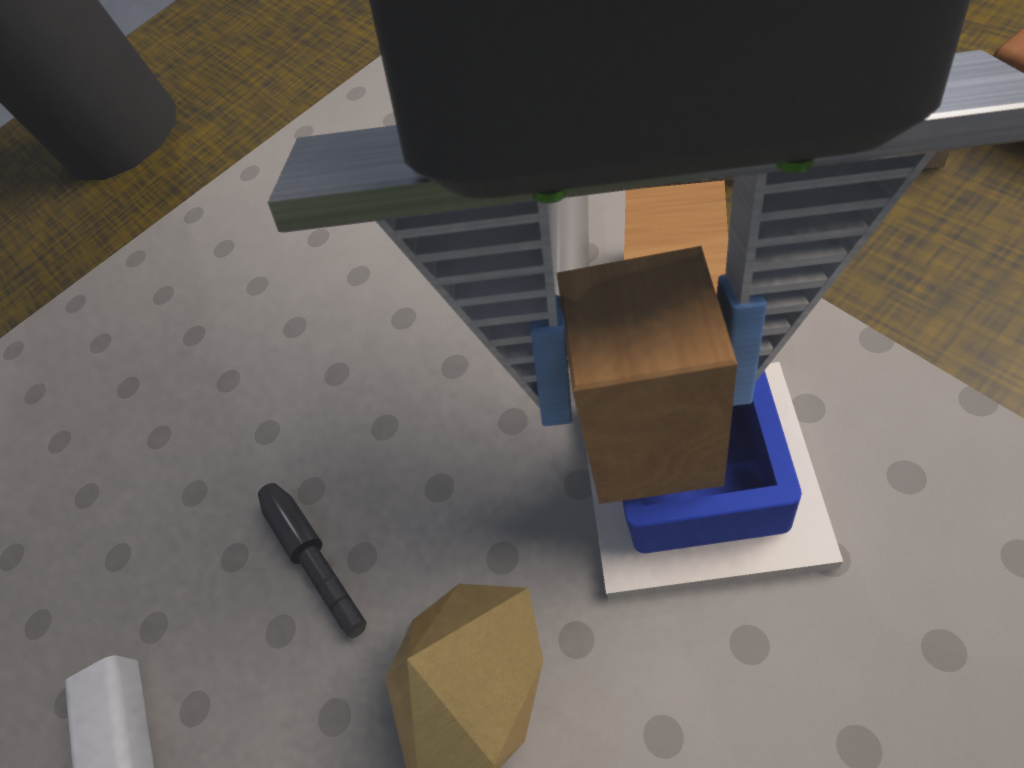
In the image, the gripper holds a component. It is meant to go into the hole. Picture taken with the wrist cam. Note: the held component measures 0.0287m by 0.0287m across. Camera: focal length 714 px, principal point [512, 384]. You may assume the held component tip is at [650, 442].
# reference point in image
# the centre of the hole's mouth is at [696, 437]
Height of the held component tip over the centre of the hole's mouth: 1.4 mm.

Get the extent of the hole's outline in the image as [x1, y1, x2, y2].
[623, 372, 777, 505]
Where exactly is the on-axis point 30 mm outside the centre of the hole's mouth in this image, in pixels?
[693, 374]
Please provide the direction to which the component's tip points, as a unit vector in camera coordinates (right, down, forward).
[0.20, 0.54, 0.82]
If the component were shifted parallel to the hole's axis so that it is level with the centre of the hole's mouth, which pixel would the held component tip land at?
[650, 445]
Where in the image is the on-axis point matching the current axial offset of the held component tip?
[696, 434]
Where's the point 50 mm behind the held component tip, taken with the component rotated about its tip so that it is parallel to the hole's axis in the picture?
[631, 327]
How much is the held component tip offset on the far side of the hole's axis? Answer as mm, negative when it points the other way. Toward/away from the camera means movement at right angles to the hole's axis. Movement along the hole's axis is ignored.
-1
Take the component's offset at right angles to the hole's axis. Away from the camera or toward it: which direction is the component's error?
Toward the camera.
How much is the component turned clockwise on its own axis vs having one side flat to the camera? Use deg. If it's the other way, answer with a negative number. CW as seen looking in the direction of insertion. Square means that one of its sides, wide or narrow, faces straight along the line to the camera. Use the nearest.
-6
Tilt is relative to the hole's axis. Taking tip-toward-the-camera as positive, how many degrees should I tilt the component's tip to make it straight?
-3 degrees
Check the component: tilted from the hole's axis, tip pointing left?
Yes
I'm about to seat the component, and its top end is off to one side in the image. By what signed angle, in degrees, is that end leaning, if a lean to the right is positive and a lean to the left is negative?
2°
